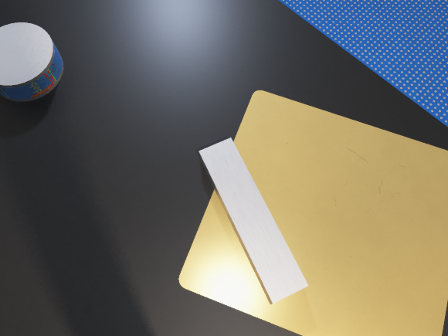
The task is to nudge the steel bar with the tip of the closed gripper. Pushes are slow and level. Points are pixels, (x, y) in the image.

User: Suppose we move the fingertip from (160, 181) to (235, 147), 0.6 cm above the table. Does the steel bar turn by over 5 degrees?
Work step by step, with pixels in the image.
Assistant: In the image, it goes mostly right.
The center of mass is at (249, 216).
The push's line passes above the center of mass.
Pushing right, above the center of mass, turns it clockwise.
Answer: Yes
